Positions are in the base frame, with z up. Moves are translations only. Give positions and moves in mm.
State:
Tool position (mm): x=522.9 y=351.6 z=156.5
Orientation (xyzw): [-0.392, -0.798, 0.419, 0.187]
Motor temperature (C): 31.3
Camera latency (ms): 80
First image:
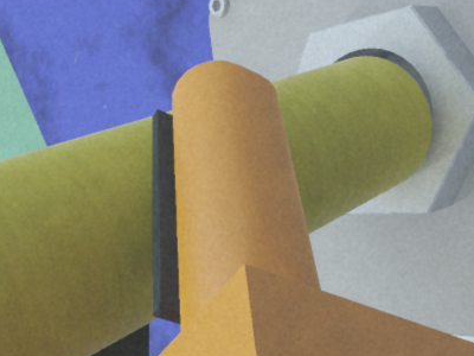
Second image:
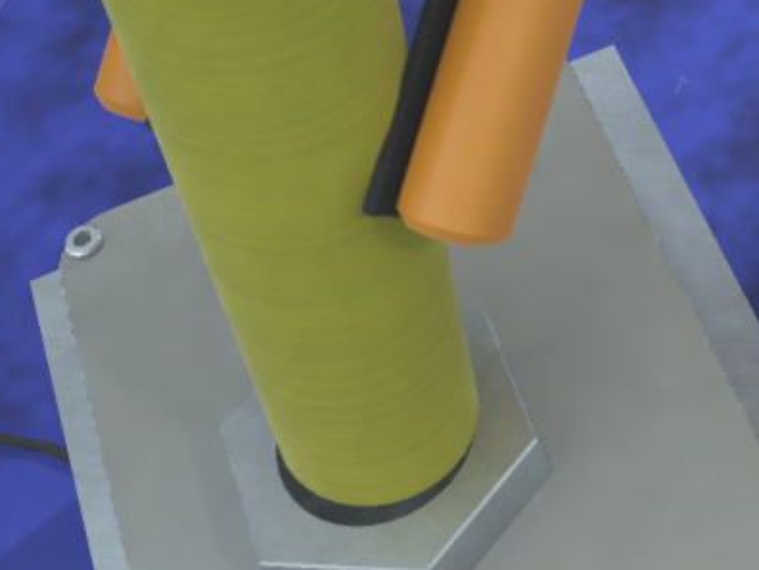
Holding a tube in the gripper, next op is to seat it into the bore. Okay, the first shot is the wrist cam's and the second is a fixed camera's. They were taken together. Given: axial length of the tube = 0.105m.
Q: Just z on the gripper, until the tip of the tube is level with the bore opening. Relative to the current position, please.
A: x=0.0 y=0.0 z=-2.0

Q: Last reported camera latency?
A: 80 ms
